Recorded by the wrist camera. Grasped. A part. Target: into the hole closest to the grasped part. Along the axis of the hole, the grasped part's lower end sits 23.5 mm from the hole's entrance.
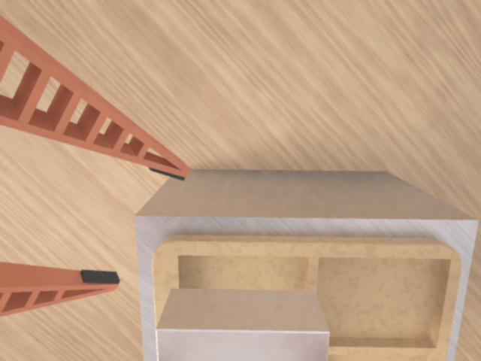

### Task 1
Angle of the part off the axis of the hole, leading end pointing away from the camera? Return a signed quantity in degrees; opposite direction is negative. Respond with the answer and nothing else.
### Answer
0

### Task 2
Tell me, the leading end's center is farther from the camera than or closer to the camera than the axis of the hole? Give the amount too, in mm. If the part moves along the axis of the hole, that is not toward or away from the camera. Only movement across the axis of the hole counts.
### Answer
Farther, 1.3 mm

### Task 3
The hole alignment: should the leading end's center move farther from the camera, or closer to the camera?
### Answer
Closer
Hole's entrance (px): [242, 302]
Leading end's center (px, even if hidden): [242, 336]
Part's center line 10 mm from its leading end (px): [242, 353]
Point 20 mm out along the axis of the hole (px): [242, 328]
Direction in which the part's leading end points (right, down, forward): [0.01, -0.23, 0.97]
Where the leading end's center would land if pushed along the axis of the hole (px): [242, 304]
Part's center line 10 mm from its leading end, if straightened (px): [242, 353]
